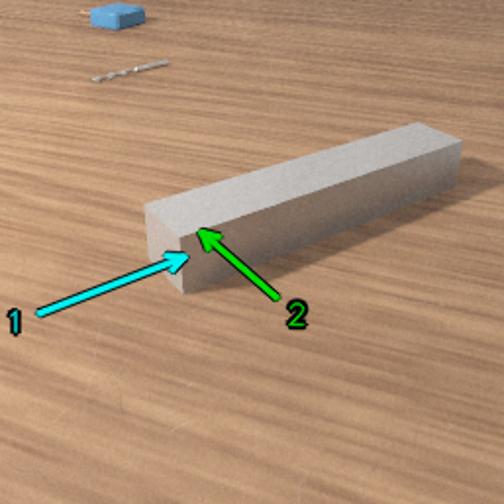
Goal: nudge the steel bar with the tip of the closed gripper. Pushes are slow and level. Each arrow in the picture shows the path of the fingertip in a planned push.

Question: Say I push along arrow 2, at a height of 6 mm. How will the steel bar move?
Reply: It slides, and turns clockwise by about 20° (seen from above).
